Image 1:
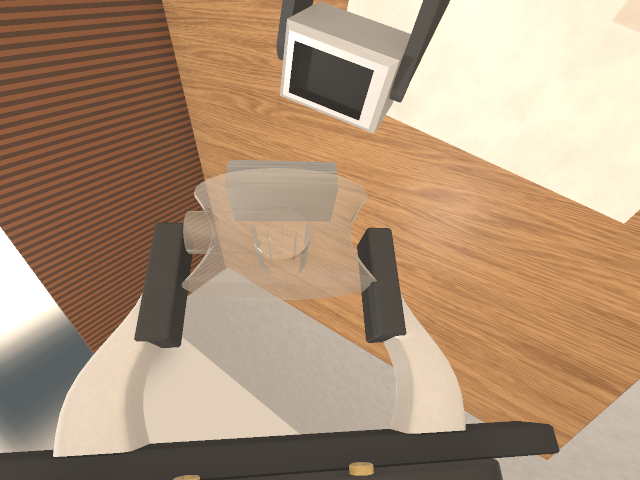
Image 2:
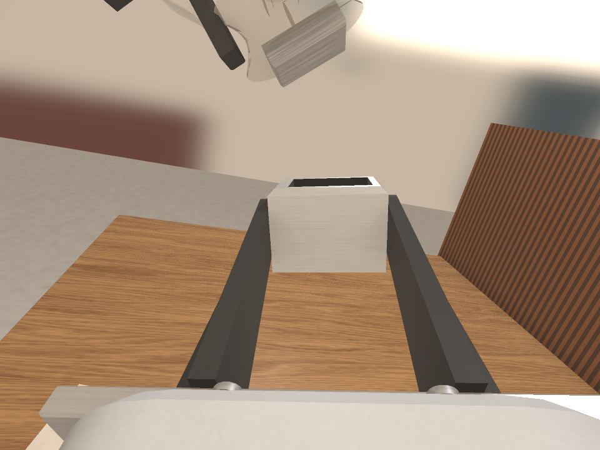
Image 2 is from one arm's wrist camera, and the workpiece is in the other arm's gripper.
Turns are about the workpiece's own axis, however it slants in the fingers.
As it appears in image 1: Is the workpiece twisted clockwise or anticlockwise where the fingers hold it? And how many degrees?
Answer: 3° anticlockwise
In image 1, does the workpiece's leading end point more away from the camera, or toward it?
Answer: Away
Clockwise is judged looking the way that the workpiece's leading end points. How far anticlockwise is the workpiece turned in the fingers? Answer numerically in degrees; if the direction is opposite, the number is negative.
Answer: 3
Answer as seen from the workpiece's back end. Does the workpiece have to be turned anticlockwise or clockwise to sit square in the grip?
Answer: Clockwise
